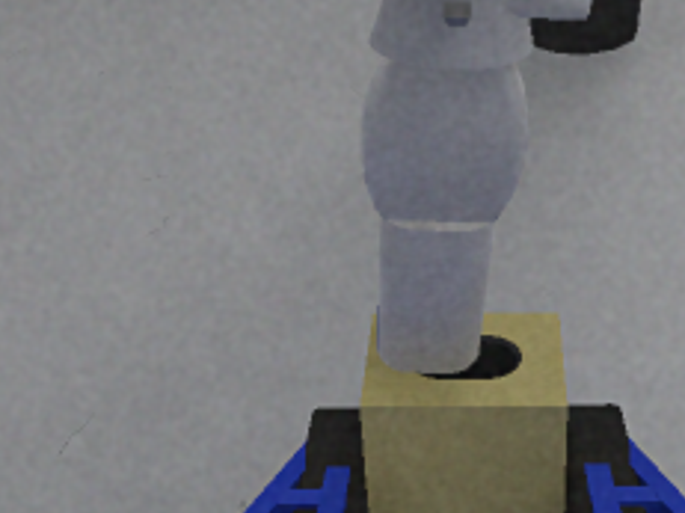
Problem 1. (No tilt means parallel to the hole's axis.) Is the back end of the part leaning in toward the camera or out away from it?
toward
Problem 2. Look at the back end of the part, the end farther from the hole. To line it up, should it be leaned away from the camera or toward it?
Away
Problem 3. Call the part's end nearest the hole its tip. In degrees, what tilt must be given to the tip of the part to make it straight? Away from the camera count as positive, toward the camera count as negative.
-15°
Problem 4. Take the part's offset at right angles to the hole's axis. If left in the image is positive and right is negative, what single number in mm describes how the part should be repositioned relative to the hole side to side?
-4.6 mm
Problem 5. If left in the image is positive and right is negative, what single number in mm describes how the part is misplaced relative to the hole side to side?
+4.6 mm
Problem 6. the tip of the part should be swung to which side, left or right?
right
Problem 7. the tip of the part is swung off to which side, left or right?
left
